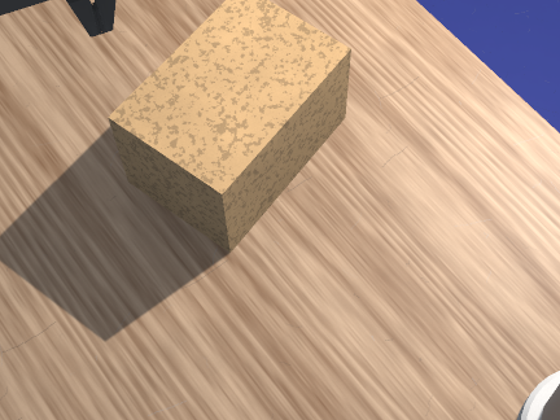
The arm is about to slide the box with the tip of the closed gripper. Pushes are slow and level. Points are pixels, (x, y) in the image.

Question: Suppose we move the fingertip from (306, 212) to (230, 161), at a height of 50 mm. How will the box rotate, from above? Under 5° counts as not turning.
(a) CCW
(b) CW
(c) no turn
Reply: b
